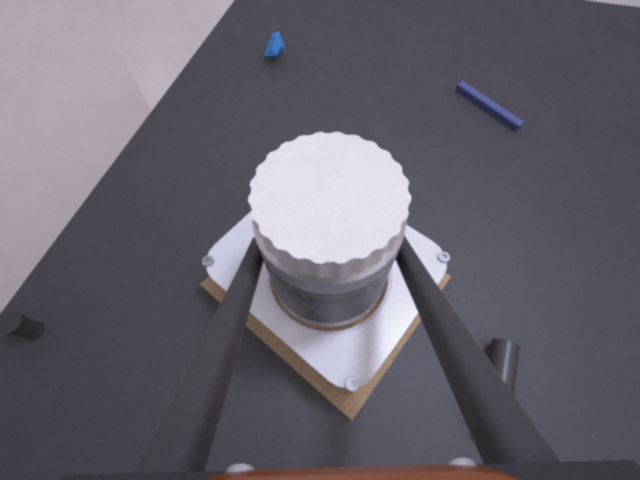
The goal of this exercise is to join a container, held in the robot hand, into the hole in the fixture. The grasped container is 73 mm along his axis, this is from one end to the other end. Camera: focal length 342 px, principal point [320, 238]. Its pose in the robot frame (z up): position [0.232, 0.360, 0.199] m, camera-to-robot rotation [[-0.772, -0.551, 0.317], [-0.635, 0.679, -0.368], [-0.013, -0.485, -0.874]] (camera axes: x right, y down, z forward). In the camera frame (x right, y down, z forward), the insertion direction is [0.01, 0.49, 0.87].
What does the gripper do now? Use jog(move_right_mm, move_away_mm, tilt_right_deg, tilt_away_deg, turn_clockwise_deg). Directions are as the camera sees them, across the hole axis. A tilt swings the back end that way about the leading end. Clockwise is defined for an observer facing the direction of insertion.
jog(0.2, 1.6, 0, 0, 0)
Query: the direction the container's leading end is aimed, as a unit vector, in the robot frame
[0.00, 0.00, -1.00]
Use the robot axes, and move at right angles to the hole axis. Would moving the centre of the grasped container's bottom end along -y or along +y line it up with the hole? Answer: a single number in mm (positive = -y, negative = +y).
+1.4
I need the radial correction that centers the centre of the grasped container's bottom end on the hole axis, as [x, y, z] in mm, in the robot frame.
[0.8, -1.4, 0.0]
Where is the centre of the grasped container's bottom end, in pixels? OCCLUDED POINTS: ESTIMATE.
[328, 272]
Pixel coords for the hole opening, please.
[328, 270]
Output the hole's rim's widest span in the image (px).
120
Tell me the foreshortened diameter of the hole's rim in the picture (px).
110
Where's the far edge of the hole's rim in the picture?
[329, 220]
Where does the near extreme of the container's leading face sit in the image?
[327, 323]
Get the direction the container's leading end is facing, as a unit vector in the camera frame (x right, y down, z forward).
[0.02, 0.48, 0.88]
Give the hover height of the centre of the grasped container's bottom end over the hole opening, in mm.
1.7
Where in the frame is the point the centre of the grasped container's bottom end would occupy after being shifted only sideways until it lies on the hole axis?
[328, 269]
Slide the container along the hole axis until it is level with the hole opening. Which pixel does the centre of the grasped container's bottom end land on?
[328, 273]
